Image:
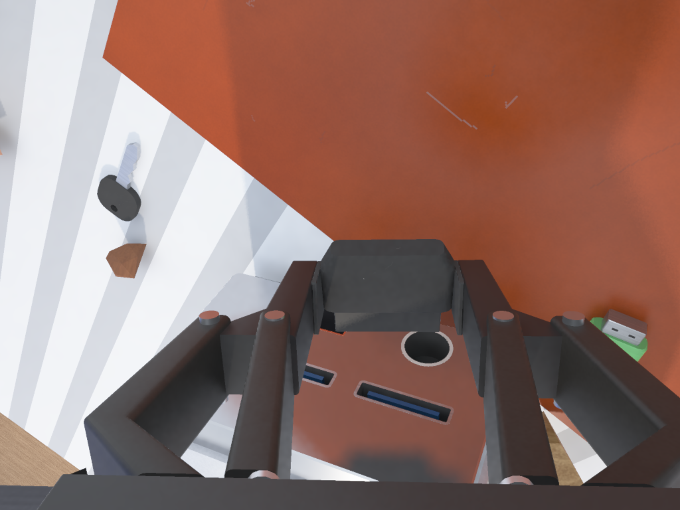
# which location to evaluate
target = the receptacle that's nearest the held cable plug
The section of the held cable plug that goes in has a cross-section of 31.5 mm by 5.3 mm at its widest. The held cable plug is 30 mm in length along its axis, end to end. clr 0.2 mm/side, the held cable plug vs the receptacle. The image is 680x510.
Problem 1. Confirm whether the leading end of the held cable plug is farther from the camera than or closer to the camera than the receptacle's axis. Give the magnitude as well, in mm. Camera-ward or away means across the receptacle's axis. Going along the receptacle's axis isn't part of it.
1.5 mm farther
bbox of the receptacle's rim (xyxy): [355, 382, 451, 422]
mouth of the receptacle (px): (402, 401)
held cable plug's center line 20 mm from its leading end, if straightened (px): (387, 276)

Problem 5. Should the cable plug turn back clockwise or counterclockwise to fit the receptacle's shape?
clockwise

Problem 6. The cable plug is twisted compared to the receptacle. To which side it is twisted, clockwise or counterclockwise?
Counterclockwise
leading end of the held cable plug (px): (387, 326)
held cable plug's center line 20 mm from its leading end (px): (387, 276)

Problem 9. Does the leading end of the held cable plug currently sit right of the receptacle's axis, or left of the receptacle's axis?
left

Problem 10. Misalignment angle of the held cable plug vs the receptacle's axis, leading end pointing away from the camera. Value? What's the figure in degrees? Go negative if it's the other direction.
0
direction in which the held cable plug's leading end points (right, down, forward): [0.05, 0.79, 0.61]
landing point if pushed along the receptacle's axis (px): (387, 397)
